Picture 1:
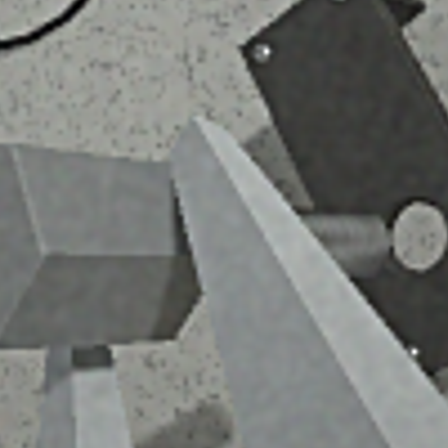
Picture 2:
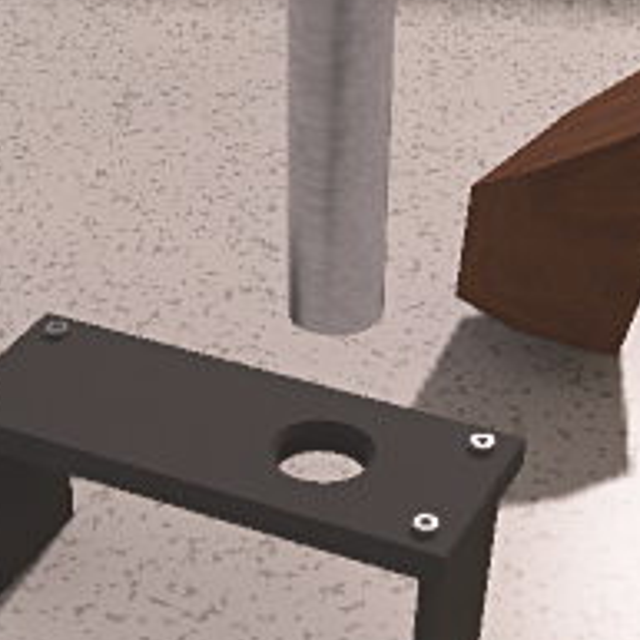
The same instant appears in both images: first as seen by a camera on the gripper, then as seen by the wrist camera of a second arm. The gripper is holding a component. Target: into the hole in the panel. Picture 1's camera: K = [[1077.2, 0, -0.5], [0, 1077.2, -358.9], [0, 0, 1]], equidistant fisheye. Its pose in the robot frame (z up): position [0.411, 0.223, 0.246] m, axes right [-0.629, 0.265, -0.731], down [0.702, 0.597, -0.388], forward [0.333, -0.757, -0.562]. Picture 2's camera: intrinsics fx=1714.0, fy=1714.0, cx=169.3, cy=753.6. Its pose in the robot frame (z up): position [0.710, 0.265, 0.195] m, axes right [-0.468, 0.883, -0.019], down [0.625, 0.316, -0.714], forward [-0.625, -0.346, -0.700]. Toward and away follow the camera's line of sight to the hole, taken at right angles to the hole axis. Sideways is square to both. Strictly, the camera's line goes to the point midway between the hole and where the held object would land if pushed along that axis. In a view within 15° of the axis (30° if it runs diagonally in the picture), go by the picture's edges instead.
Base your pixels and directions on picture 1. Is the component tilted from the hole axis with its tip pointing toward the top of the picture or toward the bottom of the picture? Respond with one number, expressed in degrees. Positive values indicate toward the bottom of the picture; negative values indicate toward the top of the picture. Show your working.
Tip at [355, 245]
50 mm back along its center line: [180, 249]
If it were straight, that would be at [187, 256]
The difference has a component of 6.7 px toward the top of the picture
At about 6.55 px/mm, that's 6.7 / 6.55 = 1.0 mm
Its tail end leans asin(1.0 / 50) = 1° that way, so its tip points toward the bottom of the picture
=> 1
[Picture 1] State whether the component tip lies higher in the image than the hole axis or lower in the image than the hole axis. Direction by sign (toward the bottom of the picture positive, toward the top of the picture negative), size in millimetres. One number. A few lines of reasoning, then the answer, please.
Tip at [355, 245], hole at [412, 237]
Gap along the axis ≈ 24.4 mm
Pushed straight in, it lands at [415, 239]
Its miss has a component of 3.0 px toward the bottom of the picture
Scale that way ≈ 4.81 px/mm
Offset = 3.0 / 4.81 = 0.6 mm
=> 0.6
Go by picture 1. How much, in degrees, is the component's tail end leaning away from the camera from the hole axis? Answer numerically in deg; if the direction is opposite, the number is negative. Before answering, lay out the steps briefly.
If it were straight, the component would be seen about 29° from end-on
It's seen about 31° from end-on
Its tail end leans 31 - 29 = 2° further from the camera, so its tip points nearer to the camera
=> 2
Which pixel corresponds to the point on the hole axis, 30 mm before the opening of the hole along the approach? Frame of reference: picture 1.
[337, 244]
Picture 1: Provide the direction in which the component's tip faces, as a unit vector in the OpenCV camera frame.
[0.75, 0.40, 0.53]
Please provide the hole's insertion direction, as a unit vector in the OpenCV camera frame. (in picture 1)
[0.73, 0.39, 0.56]
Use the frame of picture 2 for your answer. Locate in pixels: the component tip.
[335, 310]
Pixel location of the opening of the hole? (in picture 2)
[322, 450]
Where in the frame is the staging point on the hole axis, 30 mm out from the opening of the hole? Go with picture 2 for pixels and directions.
[331, 275]
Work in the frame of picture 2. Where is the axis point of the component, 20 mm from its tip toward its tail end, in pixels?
[337, 181]
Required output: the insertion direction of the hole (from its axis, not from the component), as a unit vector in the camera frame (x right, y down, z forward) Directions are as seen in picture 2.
[0.02, 0.71, 0.70]
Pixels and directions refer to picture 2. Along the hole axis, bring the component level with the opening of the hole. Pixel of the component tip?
[327, 450]
